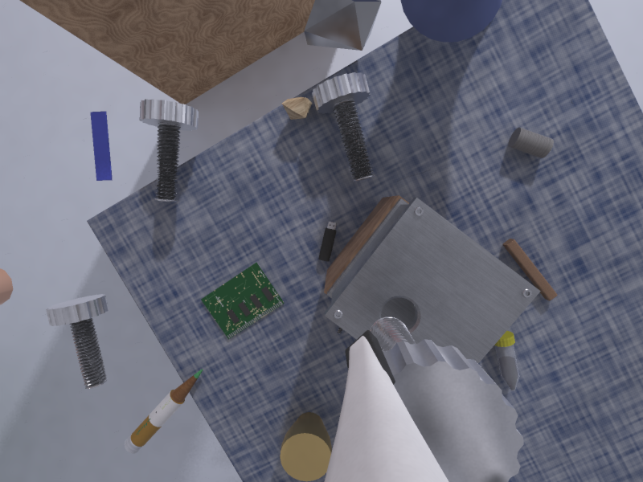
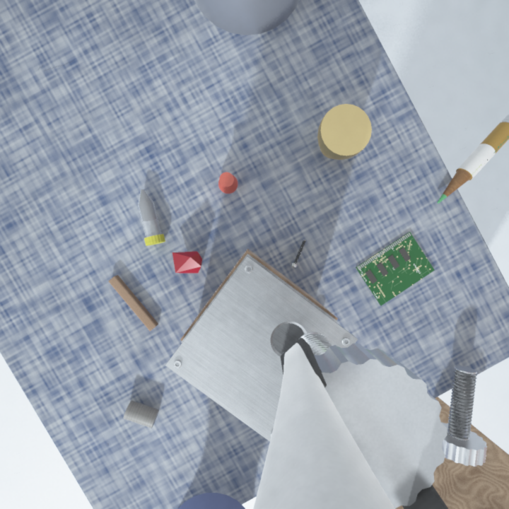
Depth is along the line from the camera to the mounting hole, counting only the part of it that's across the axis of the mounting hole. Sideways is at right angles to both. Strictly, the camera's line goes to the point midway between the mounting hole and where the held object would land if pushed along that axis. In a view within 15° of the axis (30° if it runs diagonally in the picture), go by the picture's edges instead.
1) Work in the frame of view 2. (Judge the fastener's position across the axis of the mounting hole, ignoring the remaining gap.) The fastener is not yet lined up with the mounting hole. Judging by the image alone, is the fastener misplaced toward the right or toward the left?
Toward the right
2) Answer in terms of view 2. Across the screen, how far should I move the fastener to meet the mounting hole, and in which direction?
9.6 mm to the left
